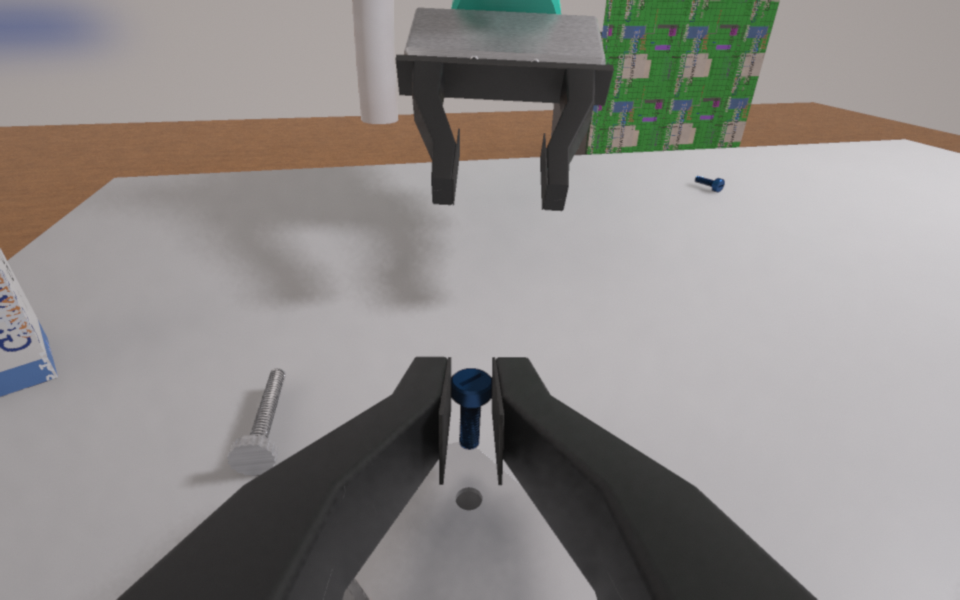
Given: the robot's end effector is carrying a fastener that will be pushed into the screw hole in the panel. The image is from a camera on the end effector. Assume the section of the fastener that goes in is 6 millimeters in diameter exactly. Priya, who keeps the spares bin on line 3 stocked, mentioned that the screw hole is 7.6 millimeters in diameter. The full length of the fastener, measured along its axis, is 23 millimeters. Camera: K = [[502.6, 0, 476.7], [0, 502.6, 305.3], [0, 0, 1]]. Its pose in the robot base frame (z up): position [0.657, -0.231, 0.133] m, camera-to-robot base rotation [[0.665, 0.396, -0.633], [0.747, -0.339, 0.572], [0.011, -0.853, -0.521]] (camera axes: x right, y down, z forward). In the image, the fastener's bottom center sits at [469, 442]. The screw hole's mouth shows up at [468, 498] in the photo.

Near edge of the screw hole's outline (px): [468, 510]
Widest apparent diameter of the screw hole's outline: 27 px
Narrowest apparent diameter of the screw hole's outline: 23 px
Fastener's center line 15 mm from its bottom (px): [470, 402]
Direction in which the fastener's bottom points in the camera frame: [-0.04, 0.87, 0.49]
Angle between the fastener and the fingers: 72 degrees
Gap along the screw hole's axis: 9.6 mm
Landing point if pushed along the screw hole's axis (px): [469, 465]
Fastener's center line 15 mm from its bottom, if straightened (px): [469, 403]
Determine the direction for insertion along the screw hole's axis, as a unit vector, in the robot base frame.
[0.00, 0.00, -1.00]
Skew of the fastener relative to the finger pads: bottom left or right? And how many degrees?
2 degrees left
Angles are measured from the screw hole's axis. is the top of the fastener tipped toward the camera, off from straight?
no
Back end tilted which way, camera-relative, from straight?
Away from the camera.
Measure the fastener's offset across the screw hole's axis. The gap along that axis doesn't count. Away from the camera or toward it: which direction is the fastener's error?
Away from the camera.
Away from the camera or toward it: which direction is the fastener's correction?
Toward the camera.
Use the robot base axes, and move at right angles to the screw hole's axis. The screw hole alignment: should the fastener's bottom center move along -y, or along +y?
-y
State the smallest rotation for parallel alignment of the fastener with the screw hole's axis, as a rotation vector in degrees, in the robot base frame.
[3, 1, 0]
